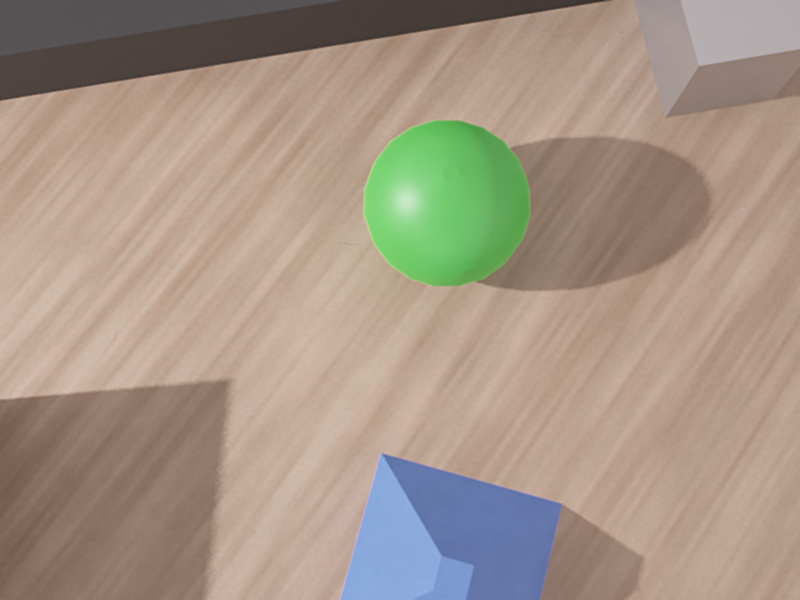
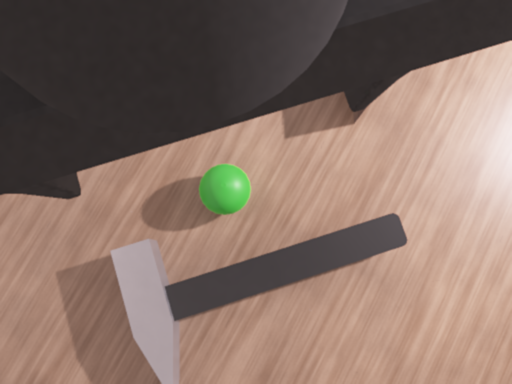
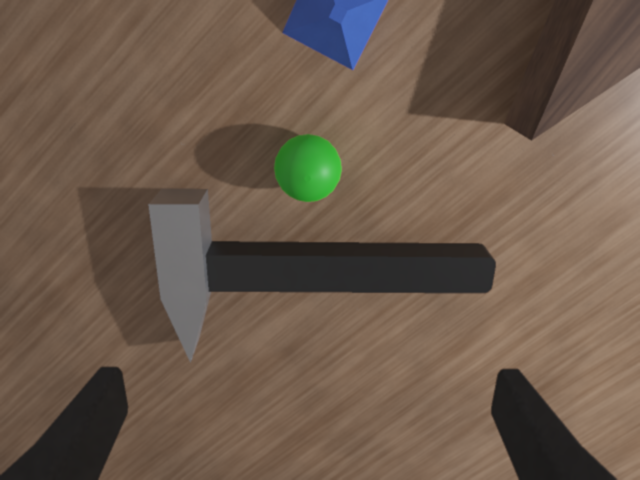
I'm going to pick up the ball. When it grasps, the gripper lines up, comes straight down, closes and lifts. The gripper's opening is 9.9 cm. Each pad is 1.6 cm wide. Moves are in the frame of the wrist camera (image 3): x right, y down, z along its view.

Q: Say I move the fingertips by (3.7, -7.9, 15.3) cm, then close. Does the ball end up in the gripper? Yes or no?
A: No
